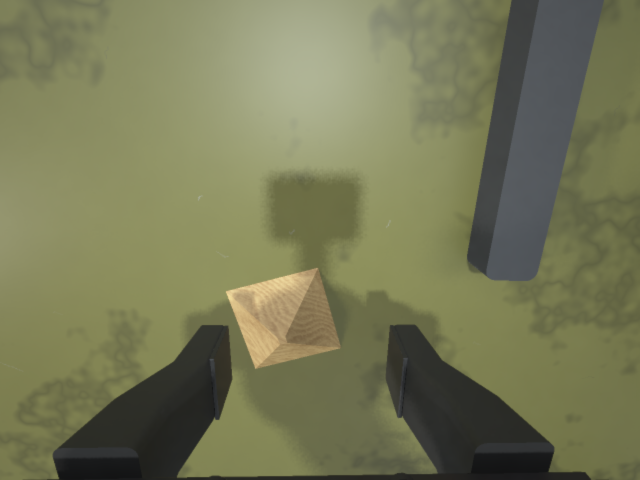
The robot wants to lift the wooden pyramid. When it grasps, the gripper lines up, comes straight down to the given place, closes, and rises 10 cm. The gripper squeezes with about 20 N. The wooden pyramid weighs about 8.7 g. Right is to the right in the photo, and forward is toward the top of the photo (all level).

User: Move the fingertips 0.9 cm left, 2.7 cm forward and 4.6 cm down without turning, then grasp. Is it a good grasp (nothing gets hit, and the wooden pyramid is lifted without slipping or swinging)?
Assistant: No.
